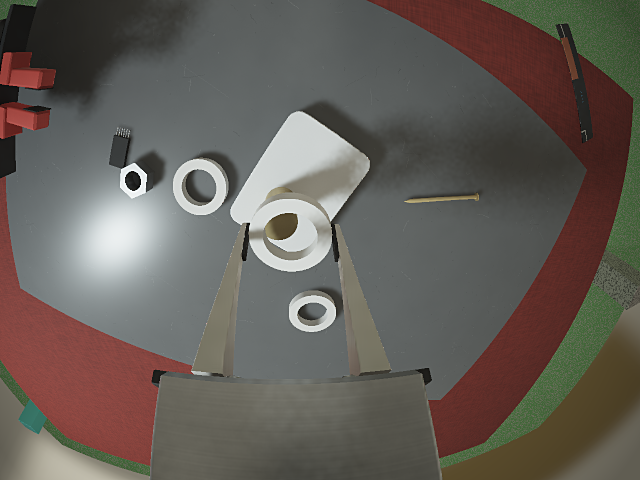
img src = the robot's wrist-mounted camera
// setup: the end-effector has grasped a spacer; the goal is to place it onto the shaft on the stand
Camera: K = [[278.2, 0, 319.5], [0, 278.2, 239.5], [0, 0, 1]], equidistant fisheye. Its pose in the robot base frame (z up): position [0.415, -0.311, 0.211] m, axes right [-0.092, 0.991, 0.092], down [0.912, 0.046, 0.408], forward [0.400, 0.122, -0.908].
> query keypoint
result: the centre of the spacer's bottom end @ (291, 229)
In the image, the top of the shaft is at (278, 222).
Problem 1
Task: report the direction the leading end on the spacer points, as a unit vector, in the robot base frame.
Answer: [-0.12, 0.05, -0.99]
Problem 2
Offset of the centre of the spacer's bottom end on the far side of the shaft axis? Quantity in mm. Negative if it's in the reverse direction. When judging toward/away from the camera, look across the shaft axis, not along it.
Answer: 0.1
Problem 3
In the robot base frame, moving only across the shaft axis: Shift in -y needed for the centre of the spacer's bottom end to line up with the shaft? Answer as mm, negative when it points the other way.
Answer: 7.6
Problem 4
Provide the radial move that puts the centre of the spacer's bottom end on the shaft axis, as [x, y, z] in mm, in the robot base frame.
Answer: [-0.3, -7.6, 0.0]
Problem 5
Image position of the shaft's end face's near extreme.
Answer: (279, 203)
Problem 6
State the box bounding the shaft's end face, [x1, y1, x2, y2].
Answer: [258, 203, 297, 240]
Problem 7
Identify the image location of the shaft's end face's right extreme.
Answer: (297, 223)
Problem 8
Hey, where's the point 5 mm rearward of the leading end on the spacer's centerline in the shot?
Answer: (290, 234)
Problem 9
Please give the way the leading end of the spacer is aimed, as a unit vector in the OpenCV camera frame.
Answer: [-0.03, -0.52, 0.86]
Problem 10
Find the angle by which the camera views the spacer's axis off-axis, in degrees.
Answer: 29°
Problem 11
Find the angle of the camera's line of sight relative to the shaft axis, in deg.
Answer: 21°
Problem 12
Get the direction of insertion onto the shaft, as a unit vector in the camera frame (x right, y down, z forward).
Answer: [-0.09, -0.41, 0.91]
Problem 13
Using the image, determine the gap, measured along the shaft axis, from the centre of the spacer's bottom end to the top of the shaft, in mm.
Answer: 10.0 mm
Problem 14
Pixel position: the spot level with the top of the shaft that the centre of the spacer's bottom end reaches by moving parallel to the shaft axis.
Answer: (291, 223)
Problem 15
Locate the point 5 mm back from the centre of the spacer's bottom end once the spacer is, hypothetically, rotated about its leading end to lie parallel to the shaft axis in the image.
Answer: (291, 233)
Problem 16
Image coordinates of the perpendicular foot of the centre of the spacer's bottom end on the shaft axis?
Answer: (277, 228)
